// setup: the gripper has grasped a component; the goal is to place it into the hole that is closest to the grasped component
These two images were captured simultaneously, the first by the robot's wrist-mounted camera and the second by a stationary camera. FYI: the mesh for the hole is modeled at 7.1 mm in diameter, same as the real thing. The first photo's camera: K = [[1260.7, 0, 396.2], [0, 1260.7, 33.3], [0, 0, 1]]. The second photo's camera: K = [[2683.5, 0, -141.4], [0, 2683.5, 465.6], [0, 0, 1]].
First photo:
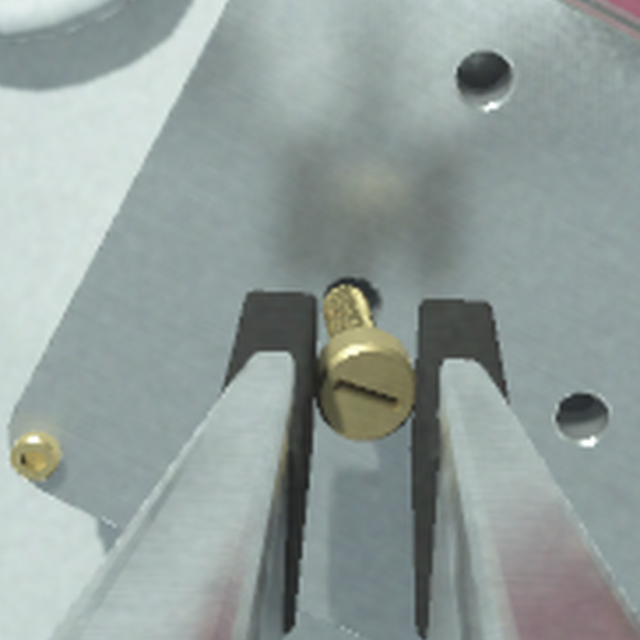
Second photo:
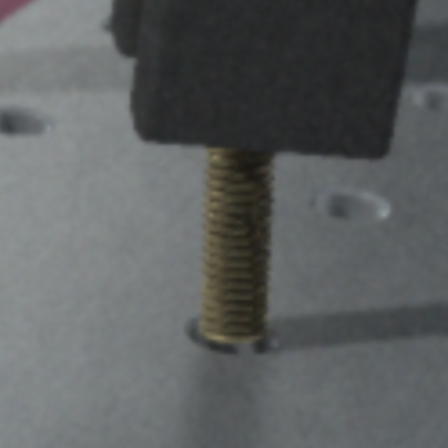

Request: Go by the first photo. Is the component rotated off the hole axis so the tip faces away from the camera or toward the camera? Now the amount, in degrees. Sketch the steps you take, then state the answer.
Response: If it were straight, the component would be seen about 27° from end-on
It's seen about 22° from end-on
Its back end leans 27 - 22 = 5° toward the camera, so its tip points away from the camera
So: Away, 5°

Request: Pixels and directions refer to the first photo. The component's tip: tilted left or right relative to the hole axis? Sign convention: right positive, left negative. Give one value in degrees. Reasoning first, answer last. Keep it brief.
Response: Tip at [345, 306]
20 mm back along its center line: [361, 371]
If it were straight, that would be at [339, 386]
The difference has a component of 21.3 px right
At about 8.74 px/mm, that's 21.3 / 8.74 = 2.4 mm
Its back end leans asin(2.4 / 20) = 7° that way, so its tip points left
So: -7
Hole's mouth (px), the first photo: [352, 305]
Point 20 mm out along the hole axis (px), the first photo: [347, 384]
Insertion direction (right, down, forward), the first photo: [-0.01, -0.25, 0.97]
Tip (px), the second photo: [233, 332]
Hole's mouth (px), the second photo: [231, 334]
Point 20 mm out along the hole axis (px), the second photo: [267, 115]
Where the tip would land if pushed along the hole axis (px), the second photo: [232, 338]
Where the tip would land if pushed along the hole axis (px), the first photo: [345, 304]
